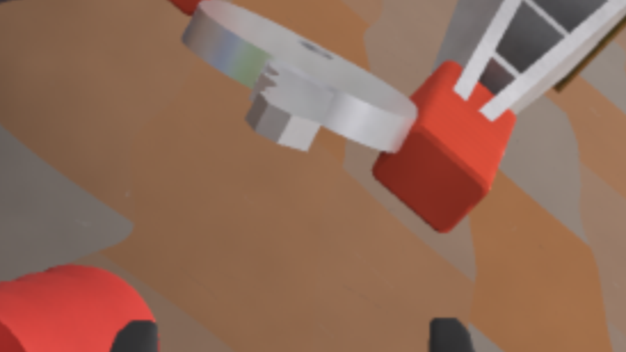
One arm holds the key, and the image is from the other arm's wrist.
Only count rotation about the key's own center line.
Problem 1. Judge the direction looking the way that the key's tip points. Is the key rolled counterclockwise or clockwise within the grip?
clockwise
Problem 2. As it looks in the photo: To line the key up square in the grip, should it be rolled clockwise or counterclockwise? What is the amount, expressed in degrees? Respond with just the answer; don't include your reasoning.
14° clockwise
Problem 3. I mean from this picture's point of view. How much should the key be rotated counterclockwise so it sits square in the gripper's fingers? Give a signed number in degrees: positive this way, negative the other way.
-14
